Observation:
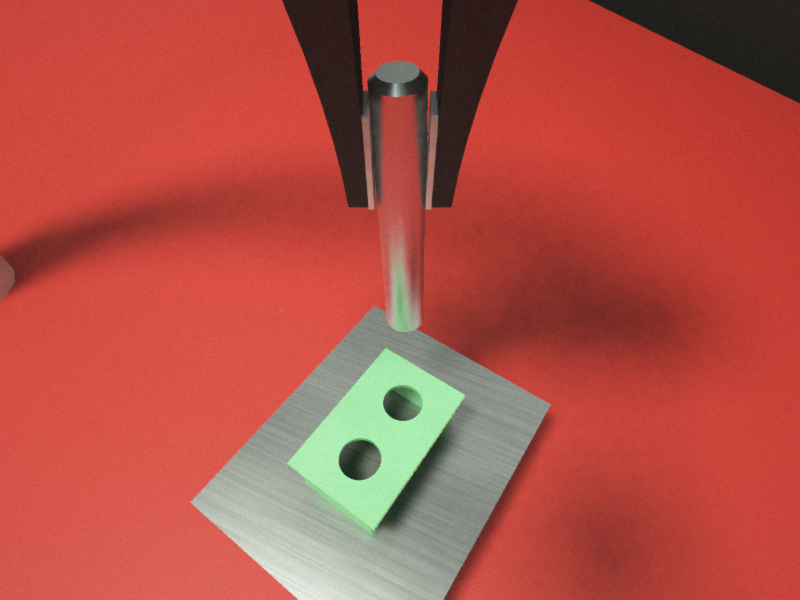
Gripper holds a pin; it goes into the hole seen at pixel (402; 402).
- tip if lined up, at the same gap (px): (403, 362)
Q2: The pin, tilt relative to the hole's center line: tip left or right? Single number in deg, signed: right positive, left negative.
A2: +1.5
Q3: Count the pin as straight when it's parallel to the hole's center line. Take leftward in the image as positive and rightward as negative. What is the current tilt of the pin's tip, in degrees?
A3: -1.5°
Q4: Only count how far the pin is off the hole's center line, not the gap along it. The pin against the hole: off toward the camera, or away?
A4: away
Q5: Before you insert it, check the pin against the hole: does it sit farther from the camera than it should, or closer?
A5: Farther
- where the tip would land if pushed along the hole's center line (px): (404, 362)
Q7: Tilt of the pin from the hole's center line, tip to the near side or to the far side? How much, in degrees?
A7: far side, 1.4°
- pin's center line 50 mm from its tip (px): (402, 218)
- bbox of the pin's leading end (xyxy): [392, 309, 418, 330]
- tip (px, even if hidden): (405, 319)
